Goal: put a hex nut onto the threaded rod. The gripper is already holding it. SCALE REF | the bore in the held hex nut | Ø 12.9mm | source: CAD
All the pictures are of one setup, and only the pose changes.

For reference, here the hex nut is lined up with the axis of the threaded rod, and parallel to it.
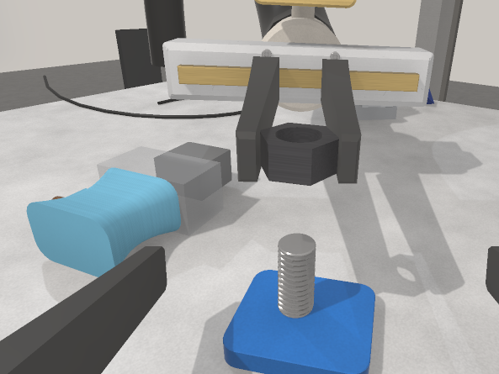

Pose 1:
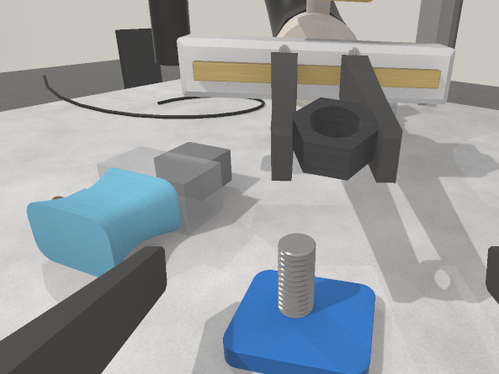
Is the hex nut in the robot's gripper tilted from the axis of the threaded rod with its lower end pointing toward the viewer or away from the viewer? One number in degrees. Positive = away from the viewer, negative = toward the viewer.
19

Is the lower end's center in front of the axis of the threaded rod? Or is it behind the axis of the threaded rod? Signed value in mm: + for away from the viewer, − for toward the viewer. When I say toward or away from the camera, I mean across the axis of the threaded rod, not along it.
-3

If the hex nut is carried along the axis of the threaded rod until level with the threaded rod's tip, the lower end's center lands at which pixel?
(326, 250)

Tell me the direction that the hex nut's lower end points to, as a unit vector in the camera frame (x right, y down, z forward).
[-0.06, 0.73, 0.68]

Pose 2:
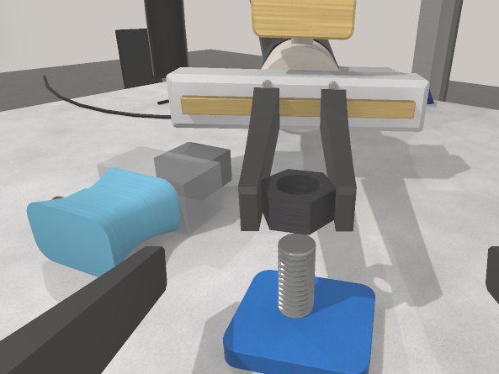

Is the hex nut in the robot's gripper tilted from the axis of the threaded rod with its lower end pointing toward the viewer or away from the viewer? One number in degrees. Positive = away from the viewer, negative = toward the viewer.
0

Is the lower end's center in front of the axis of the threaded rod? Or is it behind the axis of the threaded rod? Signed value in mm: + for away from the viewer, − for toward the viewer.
0

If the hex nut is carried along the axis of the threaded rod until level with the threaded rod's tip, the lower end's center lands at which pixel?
(297, 243)

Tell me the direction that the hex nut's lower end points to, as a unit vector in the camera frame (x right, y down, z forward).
[-0.03, 0.91, 0.40]

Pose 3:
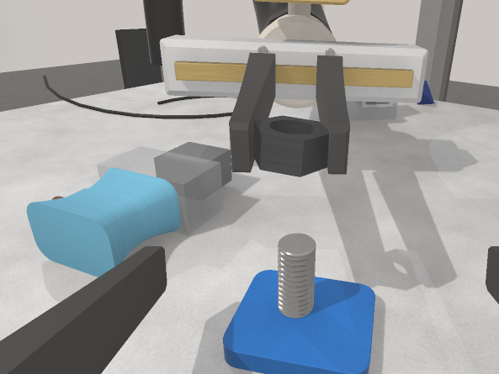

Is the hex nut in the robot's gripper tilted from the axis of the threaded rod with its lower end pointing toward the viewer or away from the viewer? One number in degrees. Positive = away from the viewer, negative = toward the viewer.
-1

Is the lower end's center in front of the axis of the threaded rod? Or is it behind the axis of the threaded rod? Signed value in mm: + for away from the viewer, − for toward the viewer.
3

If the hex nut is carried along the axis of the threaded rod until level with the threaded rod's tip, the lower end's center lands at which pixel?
(288, 237)

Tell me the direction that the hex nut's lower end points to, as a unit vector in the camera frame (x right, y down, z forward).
[-0.12, 0.92, 0.38]

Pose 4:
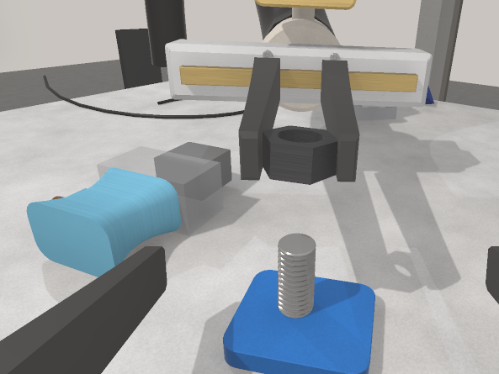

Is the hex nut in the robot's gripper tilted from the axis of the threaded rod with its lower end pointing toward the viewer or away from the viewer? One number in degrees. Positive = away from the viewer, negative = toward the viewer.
-3

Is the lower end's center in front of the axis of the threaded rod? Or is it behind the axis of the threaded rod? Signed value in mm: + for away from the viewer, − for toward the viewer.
2

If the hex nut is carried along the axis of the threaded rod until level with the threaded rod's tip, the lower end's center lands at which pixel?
(297, 238)

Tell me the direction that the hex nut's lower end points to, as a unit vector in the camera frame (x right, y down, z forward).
[-0.08, 0.93, 0.35]

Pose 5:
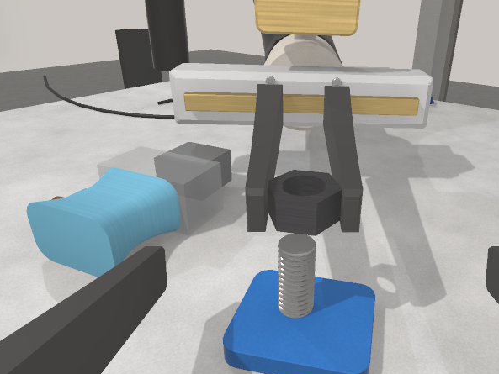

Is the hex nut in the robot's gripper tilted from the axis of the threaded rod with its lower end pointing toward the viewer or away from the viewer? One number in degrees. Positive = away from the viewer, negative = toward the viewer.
0

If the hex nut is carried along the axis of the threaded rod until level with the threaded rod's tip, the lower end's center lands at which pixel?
(303, 243)

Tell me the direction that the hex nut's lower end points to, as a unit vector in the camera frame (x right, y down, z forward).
[-0.02, 0.91, 0.41]

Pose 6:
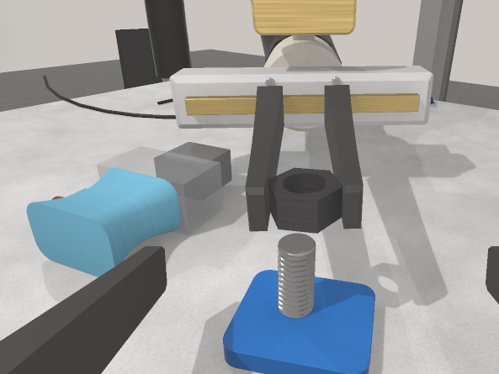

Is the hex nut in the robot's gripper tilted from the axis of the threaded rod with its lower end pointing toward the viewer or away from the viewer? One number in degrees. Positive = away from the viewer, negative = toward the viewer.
1

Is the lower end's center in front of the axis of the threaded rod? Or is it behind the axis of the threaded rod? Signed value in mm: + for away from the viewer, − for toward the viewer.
0

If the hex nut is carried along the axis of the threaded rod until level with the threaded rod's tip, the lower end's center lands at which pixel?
(304, 242)

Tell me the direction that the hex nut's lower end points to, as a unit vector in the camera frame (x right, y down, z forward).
[0.00, 0.91, 0.42]

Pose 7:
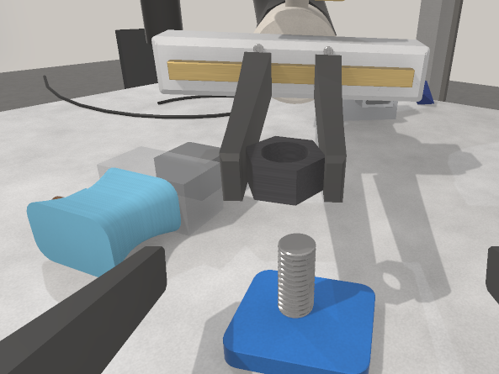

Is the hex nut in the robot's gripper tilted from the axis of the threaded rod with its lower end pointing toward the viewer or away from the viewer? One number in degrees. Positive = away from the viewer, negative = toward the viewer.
4

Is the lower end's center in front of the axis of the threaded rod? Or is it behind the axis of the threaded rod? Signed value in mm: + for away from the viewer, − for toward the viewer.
-2

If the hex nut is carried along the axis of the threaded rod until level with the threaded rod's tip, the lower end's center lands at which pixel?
(284, 247)

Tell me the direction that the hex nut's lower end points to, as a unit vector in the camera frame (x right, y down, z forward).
[-0.04, 0.88, 0.46]
